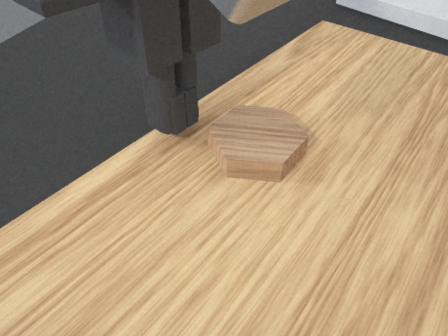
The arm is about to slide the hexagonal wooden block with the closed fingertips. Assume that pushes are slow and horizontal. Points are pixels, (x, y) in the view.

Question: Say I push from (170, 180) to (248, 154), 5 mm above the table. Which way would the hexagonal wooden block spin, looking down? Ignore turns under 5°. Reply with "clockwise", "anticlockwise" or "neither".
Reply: anticlockwise
